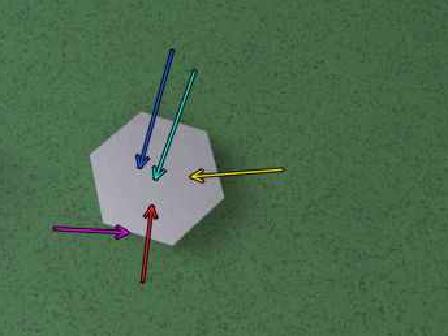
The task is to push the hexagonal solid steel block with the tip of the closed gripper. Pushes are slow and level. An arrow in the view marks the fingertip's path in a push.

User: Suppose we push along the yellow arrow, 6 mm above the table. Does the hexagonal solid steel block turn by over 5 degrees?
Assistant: No.
